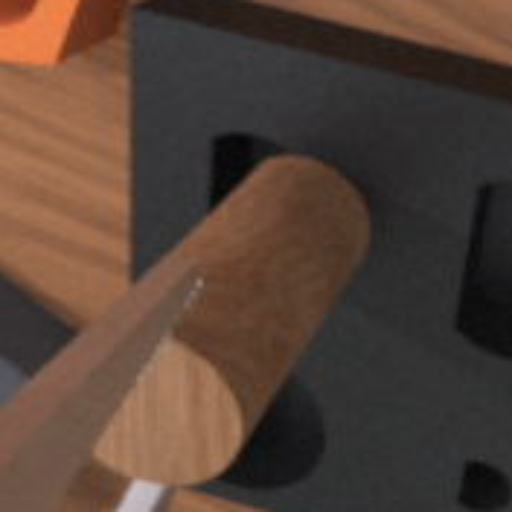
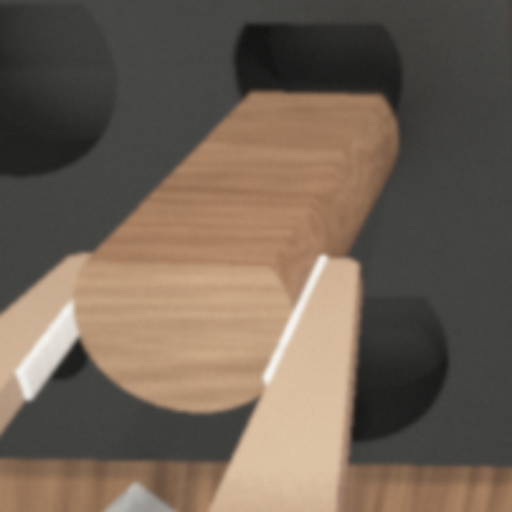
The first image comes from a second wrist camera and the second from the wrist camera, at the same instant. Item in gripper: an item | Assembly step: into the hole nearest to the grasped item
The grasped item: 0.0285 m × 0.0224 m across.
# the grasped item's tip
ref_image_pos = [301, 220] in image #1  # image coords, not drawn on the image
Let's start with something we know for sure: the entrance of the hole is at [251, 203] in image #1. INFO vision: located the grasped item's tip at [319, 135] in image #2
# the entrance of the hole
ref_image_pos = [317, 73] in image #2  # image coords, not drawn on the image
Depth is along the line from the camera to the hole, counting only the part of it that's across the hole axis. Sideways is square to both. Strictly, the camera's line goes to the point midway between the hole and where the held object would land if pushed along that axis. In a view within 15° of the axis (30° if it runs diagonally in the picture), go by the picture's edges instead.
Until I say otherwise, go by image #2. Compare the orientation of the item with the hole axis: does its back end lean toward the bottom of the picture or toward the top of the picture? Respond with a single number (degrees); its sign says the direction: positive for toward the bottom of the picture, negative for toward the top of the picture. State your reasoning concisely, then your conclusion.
Tip at [319, 135]
50 mm back along its center line: [208, 286]
If it were straight, that would be at [205, 275]
The difference has a component of 11.1 px toward the bottom of the picture
At about 6.63 px/mm, that's 11.1 / 6.63 = 1.7 mm
Its back end leans asin(1.7 / 50) = 2° that way, so its tip points toward the top of the picture
Answer: 2
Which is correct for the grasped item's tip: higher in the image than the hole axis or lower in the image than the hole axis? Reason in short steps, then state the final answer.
Tip at [319, 135], hole at [317, 73]
Gap along the axis ≈ 1.7 mm
Pushed straight in, it lands at [322, 131]
Its miss has a component of 58.4 px toward the bottom of the picture
Scale that way ≈ 5.19 px/mm
Offset = 58.4 / 5.19 = 11.3 mm
Answer: Lower
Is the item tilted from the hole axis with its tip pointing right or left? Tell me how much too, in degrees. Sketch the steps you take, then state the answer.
Tip at [319, 135]
50 mm back along its center line: [208, 286]
If it were straight, that would be at [205, 275]
The difference has a component of 2.2 px right
At about 7.34 px/mm, that's 2.2 / 7.34 = 0.3 mm
Its back end leans asin(0.3 / 50) = 0° that way
Answer: 0 deg
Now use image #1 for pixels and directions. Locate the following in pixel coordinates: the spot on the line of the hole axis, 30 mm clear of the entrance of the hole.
[171, 280]
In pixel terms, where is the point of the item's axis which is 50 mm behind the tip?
[173, 375]
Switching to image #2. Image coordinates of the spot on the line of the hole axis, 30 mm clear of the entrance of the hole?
[255, 137]
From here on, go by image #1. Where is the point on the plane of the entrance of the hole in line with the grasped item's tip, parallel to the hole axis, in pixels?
[304, 216]
